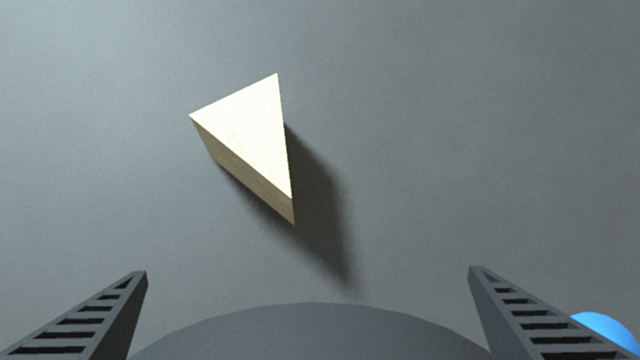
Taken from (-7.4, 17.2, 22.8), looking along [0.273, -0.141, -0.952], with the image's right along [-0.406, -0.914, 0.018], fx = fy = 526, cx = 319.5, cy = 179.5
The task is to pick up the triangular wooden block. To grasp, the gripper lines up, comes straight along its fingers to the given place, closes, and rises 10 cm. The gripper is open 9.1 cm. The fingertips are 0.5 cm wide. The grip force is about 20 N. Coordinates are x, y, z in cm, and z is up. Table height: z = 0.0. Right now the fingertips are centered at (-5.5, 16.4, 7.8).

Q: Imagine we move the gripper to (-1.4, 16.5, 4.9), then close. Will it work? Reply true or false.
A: false

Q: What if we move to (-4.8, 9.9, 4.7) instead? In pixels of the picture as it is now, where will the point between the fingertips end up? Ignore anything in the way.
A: (465, 196)

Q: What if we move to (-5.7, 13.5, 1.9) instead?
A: (378, 270)

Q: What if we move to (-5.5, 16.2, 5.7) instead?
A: (315, 281)
